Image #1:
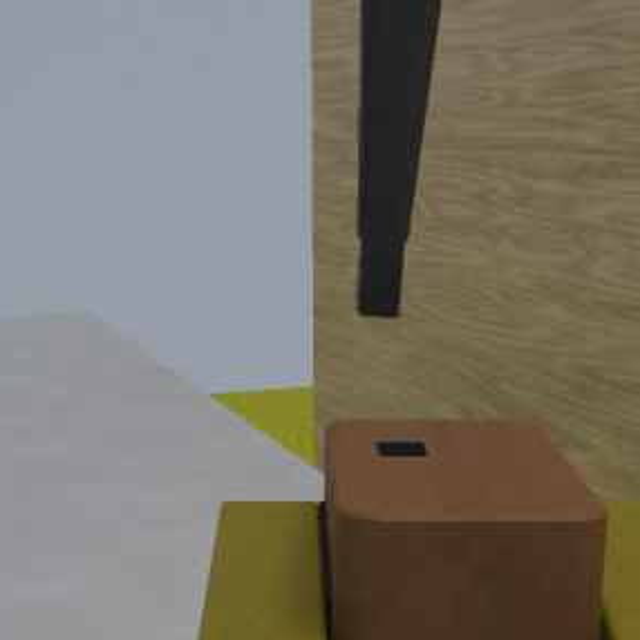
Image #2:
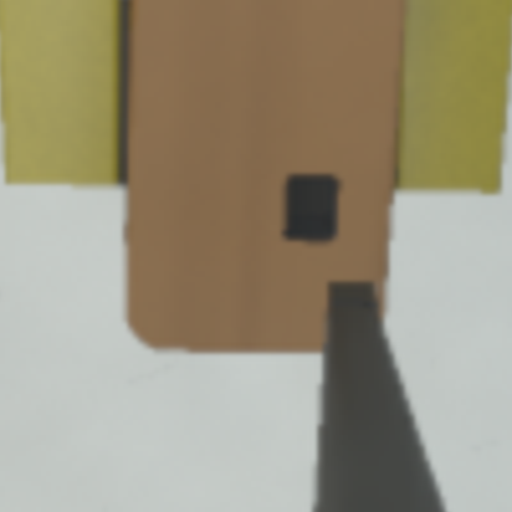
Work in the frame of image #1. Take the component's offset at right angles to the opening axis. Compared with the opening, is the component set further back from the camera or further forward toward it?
Further back
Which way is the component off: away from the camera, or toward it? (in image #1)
away
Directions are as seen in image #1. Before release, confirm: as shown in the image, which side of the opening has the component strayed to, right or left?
Left
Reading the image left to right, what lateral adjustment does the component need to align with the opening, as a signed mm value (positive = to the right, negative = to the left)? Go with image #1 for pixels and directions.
+2.6 mm
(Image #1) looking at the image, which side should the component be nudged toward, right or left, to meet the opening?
right
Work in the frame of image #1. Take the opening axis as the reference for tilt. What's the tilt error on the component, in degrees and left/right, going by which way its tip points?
3° left
